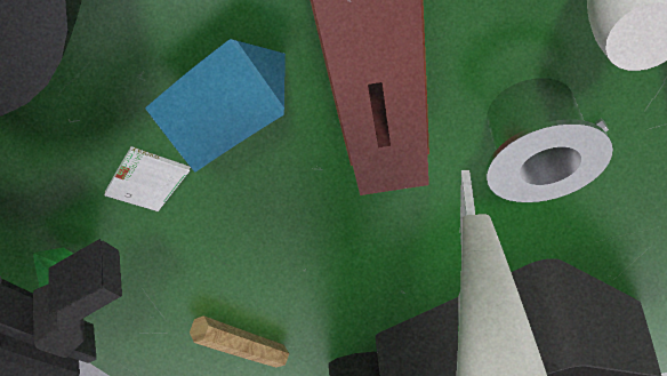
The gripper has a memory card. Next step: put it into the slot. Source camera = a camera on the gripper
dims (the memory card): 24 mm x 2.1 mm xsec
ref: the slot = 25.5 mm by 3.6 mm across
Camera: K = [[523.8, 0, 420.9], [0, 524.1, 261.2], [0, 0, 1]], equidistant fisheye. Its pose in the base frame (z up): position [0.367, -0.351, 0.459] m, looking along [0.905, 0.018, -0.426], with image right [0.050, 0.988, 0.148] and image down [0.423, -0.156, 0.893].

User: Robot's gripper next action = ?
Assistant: Tilt the memory card's tail end 5° right and 15° farther from the camera, pivoting on its leading end. Move the memory card 0.0181 m left and 0.0243 m closer to the camera. Then push it straight in.
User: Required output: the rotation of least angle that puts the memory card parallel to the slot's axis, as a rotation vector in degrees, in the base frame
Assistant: [-6, 14, 0]
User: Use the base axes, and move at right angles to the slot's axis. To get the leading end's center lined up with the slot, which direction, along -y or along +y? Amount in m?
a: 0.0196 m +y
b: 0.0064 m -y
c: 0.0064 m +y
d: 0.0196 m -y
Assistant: d
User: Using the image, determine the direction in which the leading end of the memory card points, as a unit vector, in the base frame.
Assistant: [0.25, 0.11, -0.96]
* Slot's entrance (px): (380, 117)
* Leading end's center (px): (464, 202)
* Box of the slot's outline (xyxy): [367, 82, 390, 147]
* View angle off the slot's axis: 49°
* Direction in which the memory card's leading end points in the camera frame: [-0.02, -0.77, 0.64]
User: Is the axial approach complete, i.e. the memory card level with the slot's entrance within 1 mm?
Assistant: No
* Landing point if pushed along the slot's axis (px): (454, 158)
